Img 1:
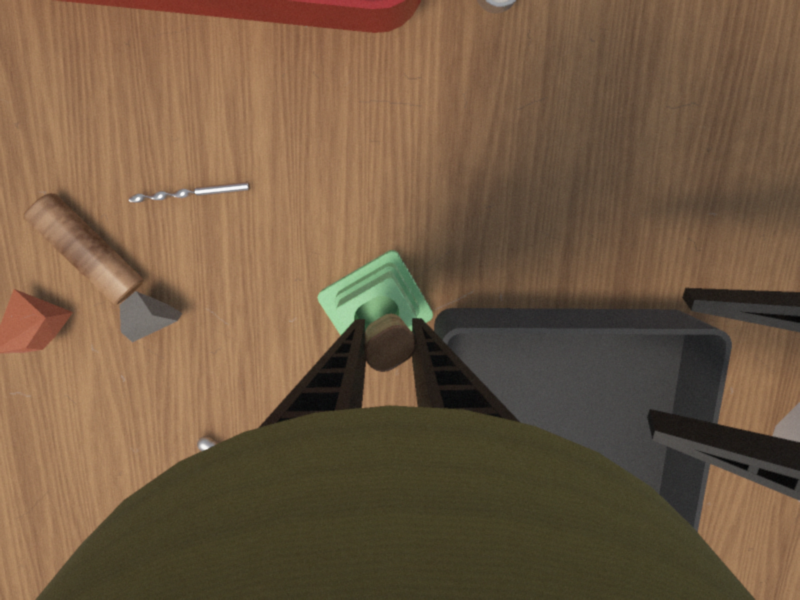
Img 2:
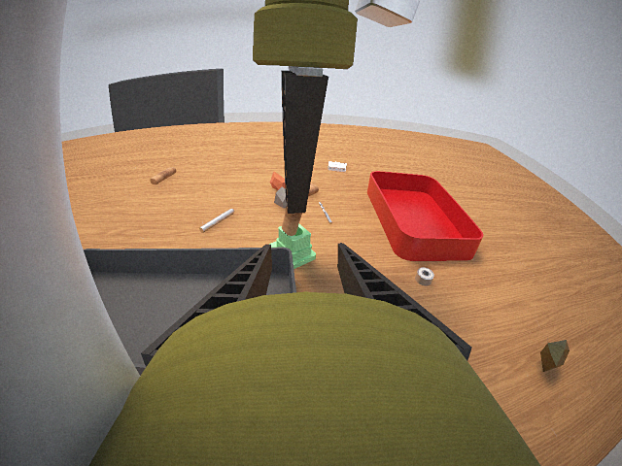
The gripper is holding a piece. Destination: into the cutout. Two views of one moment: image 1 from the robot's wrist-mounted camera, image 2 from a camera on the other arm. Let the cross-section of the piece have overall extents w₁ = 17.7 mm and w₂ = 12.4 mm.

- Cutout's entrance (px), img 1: [376, 315]
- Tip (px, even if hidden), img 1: [385, 331]
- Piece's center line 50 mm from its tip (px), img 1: [390, 347]
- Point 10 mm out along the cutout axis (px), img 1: [376, 322]
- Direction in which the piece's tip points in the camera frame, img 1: [-0.06, -0.04, 1.00]
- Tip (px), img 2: [288, 230]
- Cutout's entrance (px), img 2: [294, 230]
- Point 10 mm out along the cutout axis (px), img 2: [294, 222]
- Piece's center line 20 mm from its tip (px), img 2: [293, 214]
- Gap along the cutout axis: 1.8 mm
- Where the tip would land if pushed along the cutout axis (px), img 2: [288, 232]
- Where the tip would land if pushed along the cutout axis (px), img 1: [385, 330]
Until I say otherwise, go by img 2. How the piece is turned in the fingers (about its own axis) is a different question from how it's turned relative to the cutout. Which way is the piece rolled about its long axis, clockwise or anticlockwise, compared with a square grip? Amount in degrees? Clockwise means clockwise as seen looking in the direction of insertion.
Anticlockwise, 31°
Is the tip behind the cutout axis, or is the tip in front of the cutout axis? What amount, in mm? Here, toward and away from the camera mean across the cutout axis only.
In front, 4.2 mm
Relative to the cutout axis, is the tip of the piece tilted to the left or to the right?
Left
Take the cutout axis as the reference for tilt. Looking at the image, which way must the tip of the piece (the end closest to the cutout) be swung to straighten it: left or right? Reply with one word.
right
